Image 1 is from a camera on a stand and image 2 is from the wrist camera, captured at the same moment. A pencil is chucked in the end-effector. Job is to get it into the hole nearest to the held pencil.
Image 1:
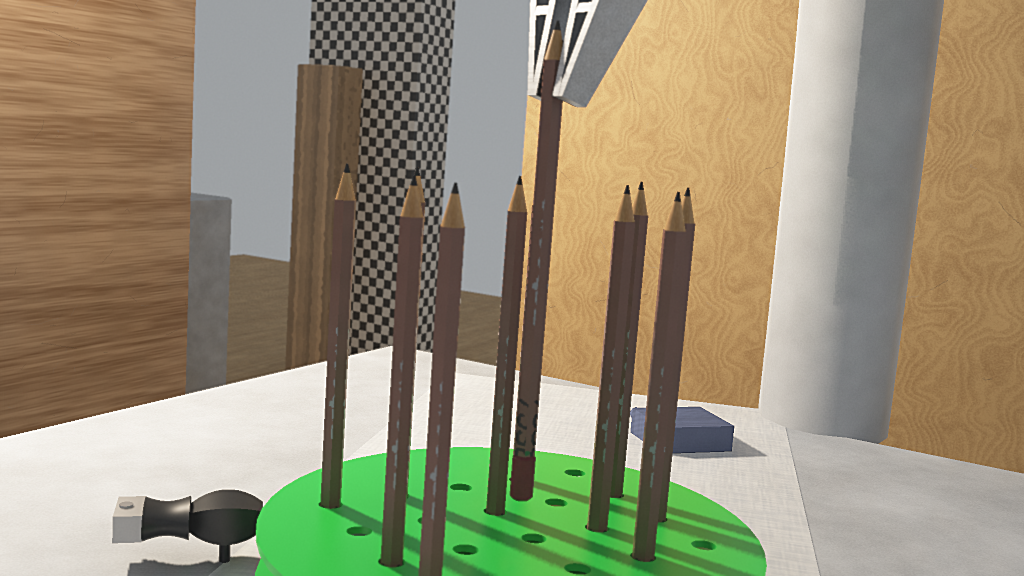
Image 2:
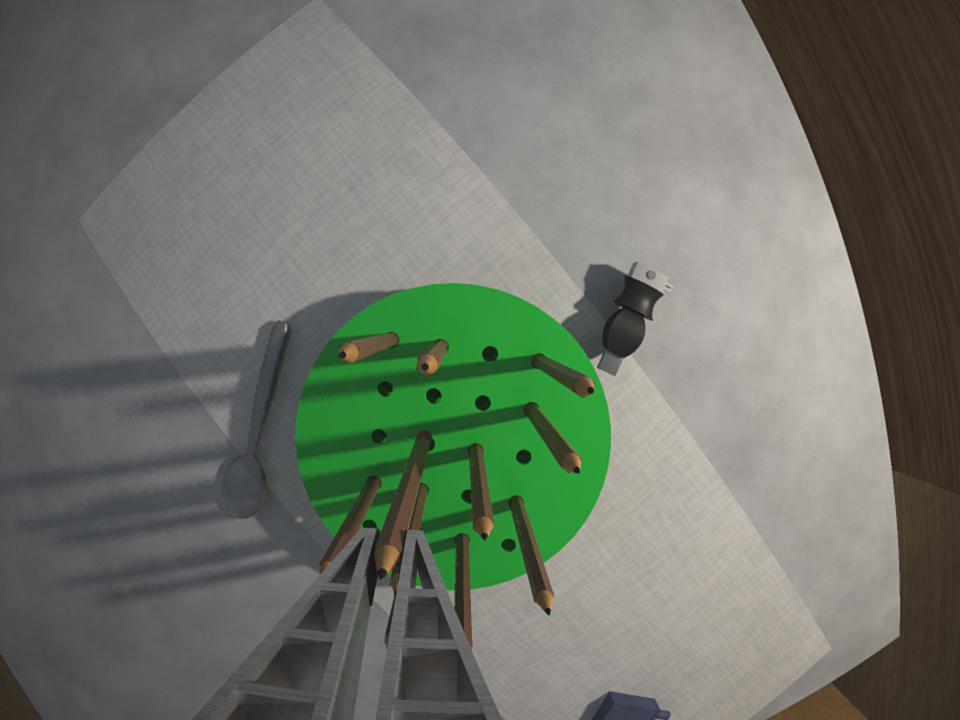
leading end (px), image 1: [520, 498]
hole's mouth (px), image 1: [533, 538]
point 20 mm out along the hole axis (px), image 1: [538, 476]
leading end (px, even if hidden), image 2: [424, 436]
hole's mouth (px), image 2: [427, 444]
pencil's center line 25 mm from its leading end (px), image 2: [420, 449]
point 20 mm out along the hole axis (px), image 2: [424, 454]
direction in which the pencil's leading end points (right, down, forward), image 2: [-0.03, -0.08, 1.00]
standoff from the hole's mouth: 14.1 mm
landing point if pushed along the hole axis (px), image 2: [426, 430]
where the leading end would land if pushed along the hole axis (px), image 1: [517, 542]
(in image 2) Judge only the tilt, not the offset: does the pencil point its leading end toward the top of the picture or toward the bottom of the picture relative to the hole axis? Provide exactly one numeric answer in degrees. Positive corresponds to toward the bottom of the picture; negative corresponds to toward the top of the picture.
0
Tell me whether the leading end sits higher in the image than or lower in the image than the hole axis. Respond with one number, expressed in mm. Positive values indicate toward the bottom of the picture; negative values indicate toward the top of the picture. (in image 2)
-6.7
